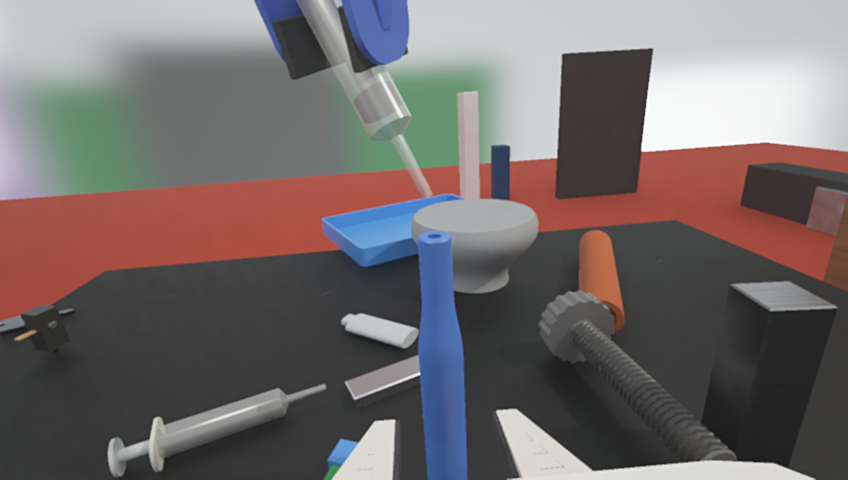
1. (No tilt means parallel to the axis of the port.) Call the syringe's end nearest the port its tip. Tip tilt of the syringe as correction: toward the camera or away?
As correction, the tip should be tilted 17° away from the camera.

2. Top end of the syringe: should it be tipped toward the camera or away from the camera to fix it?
toward

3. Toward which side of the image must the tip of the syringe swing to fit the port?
Left

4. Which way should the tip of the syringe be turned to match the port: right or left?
Left

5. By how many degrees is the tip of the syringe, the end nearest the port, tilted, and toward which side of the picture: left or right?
25° to the right

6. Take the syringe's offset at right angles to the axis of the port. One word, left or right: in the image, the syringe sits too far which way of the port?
left

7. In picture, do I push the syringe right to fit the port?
Yes

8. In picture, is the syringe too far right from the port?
No
